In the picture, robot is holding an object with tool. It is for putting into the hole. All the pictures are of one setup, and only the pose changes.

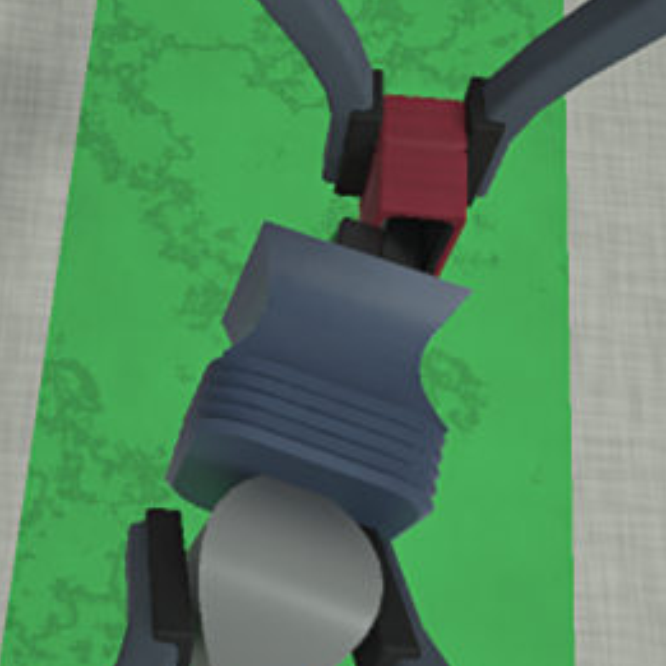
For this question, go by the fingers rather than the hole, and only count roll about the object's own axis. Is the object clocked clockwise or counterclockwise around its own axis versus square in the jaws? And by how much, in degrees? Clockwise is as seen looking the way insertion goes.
Clockwise, 1 deg

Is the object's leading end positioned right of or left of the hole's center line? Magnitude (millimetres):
Left, 10 mm
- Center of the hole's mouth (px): [407, 251]
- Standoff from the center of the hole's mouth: 1 mm

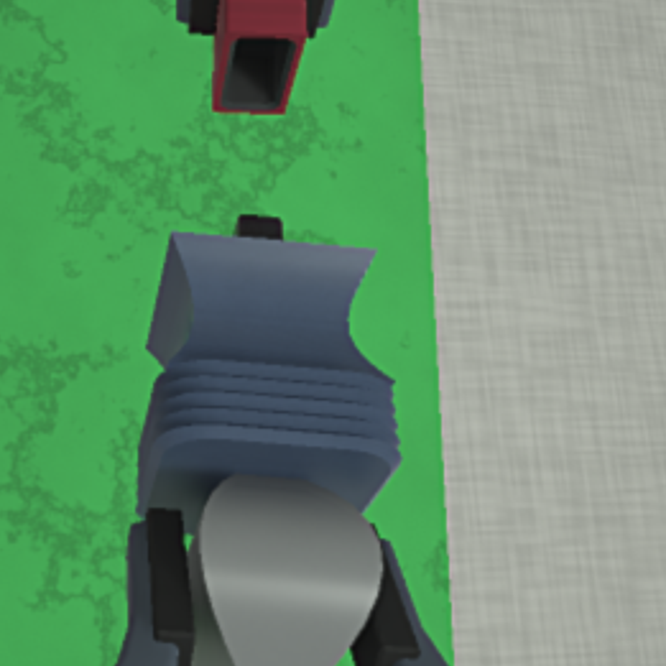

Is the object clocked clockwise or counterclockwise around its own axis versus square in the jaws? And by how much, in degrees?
0 deg

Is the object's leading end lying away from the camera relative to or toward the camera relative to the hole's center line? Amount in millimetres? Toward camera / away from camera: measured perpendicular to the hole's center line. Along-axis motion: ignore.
Away, 9 mm

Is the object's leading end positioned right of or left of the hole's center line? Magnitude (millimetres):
Left, 2 mm
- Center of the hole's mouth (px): [256, 76]
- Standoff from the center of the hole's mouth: 30 mm
